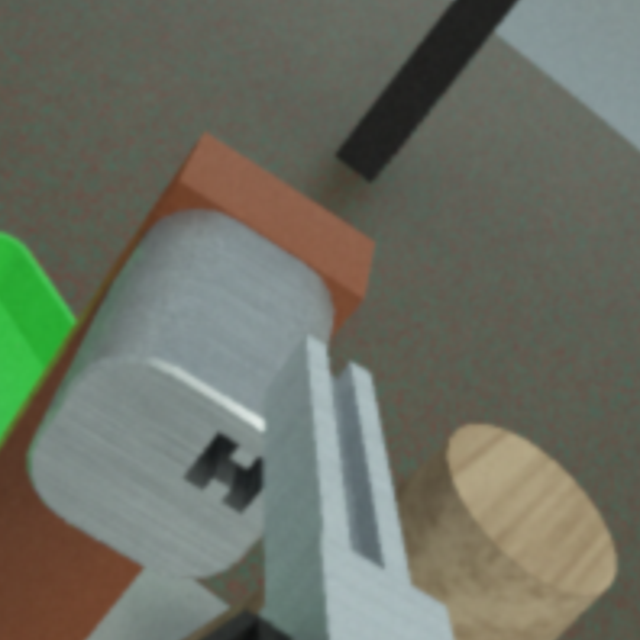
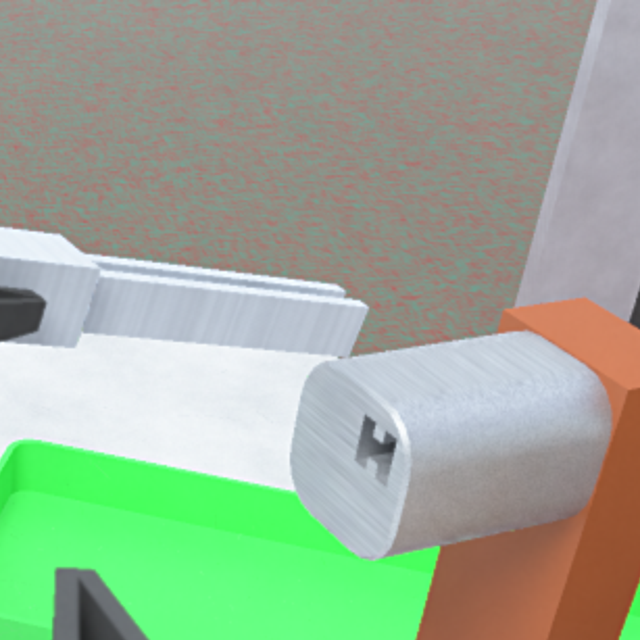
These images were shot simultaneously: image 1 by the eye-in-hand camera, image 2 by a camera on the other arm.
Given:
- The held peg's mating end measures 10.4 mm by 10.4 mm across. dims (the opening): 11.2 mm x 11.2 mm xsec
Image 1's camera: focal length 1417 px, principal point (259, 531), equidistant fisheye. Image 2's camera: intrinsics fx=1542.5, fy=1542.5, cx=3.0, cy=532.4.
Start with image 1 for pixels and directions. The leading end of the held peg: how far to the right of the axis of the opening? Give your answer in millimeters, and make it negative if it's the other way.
8.6
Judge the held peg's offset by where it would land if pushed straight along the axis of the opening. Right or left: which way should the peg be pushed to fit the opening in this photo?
It should be pushed to the left.
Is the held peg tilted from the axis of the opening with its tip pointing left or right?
left
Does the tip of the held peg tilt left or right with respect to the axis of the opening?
left
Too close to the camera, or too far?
Too close.
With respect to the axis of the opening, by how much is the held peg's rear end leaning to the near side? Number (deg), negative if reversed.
12
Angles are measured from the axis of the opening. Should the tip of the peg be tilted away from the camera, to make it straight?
No
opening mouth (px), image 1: (230, 473)
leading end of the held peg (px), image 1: (316, 383)
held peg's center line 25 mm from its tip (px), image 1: (324, 460)
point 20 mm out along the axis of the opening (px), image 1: (206, 553)
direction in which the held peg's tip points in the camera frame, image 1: [0.00, -0.46, 0.89]
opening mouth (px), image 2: (375, 450)
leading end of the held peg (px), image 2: (342, 321)
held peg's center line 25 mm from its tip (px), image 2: (240, 310)
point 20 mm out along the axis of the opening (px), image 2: (293, 465)
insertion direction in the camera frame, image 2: [0.91, -0.17, 0.37]
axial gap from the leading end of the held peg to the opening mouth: 13.6 mm
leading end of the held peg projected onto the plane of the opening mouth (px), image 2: (400, 312)
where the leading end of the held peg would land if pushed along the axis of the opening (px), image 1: (327, 334)
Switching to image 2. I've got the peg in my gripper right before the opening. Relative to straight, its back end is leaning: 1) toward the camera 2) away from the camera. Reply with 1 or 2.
1
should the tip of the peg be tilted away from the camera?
no
